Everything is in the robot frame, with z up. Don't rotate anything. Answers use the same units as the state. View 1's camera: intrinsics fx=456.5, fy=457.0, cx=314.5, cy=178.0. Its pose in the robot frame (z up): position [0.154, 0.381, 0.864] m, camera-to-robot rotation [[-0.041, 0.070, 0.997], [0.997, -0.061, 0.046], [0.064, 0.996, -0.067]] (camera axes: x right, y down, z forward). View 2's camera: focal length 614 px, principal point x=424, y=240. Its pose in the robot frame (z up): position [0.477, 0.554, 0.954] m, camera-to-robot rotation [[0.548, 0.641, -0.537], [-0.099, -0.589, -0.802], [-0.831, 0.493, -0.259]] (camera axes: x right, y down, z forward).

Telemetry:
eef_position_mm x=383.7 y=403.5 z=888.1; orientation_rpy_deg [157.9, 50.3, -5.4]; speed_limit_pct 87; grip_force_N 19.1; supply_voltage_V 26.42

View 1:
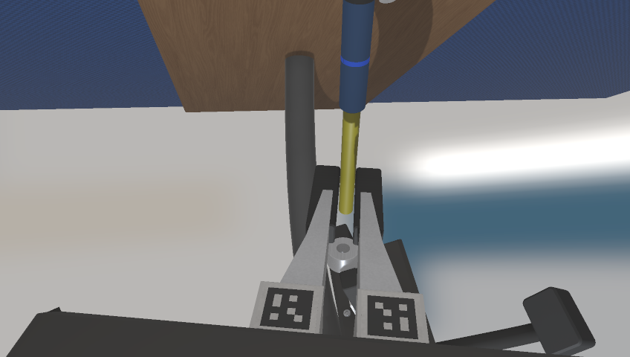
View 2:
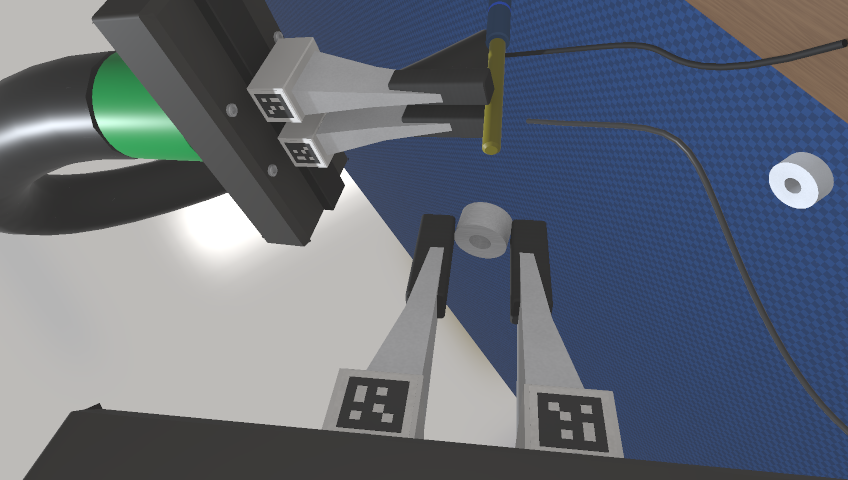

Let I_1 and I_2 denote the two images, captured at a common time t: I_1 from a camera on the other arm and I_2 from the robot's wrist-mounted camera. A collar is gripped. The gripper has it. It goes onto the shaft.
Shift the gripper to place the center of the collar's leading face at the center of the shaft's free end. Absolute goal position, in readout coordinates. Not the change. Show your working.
Now at x=383.7 y=403.5 z=888.1
Move by x=-22.7 y=0.0 z=-18.7
x: 383.7 - 22.7 = 361.0
y: 403.5 + 0.0 = 403.5
z: 888.1 - 18.7 = 869.4
Final answer: x=361.0 y=403.5 z=869.4
